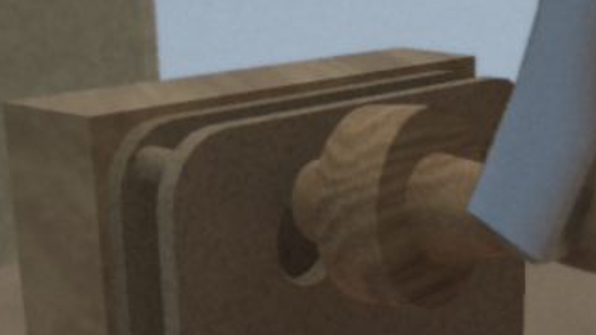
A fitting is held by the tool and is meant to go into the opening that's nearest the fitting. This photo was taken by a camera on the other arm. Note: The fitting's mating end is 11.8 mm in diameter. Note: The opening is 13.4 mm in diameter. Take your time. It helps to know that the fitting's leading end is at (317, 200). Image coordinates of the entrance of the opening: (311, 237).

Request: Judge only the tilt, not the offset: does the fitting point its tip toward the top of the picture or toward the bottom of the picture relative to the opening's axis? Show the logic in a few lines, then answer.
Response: Tip at (317, 200)
20 mm back along its center line: (434, 208)
If it were straight, that would be at (429, 222)
The difference has a component of 15.2 px toward the top of the picture
At about 7.45 px/mm, that's 15.2 / 7.45 = 2.0 mm
Its tail end leans asin(2.0 / 20) = 6° that way, so its tip points toward the bottom of the picture
Answer: Down

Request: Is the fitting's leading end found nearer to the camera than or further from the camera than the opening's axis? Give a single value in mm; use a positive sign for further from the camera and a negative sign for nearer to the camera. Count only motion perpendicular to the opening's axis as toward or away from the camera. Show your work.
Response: Tip at (317, 200), opening at (311, 237)
Gap along the axis ≈ 4.0 mm
Pushed straight in, it lands at (296, 196)
Its miss has a component of 22.2 px nearer to the camera
Scale that way ≈ 4.6 px/mm
Offset = 22.2 / 4.6 = 4.8 mm
Answer: -4.8

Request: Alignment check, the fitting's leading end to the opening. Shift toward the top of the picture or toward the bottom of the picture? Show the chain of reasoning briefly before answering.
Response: Tip at (317, 200), opening at (311, 237)
Gap along the axis ≈ 4.0 mm
Pushed straight in, it lands at (296, 196)
Its miss has a component of 36.7 px toward the top of the picture
Scale that way ≈ 6.88 px/mm
Offset = 36.7 / 6.88 = 5.3 mm
Answer: Down

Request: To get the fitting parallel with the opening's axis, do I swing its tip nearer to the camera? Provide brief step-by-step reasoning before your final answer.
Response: Tip at (317, 200)
20 mm back along its center line: (434, 208)
If it were straight, that would be at (429, 222)
The difference has a component of 3.1 px further from the camera
At about 4.37 px/mm, that's 3.1 / 4.37 = 0.7 mm
Its tail end leans asin(0.7 / 20) = 2° that way, so its tip points nearer to the camera
Answer: No
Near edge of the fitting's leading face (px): (292, 195)
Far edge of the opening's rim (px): (339, 242)
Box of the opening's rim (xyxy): [279, 192, 340, 281]
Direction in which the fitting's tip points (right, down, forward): [-0.87, -0.10, 0.49]
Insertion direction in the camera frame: [-0.83, -0.20, 0.52]
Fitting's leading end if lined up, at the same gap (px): (331, 241)
